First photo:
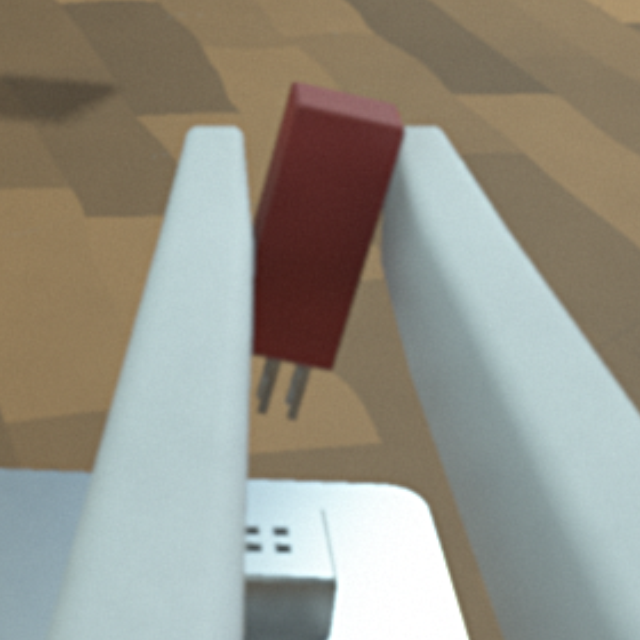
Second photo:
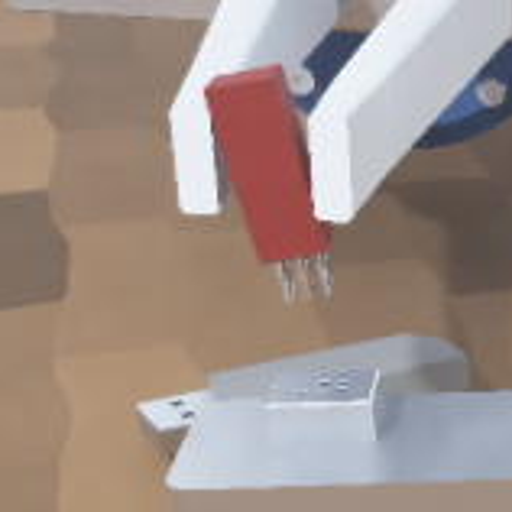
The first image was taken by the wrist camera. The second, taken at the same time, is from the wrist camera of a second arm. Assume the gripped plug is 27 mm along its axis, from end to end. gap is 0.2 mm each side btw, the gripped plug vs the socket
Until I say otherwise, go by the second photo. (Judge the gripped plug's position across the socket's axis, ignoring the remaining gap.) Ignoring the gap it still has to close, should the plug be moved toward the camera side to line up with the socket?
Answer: No
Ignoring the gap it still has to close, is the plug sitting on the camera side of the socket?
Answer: Yes
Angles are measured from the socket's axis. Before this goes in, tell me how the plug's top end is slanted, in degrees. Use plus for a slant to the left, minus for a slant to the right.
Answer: +9°
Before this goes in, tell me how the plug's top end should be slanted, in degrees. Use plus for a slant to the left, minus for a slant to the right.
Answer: -9°
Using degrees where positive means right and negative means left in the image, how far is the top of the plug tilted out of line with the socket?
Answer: -9°
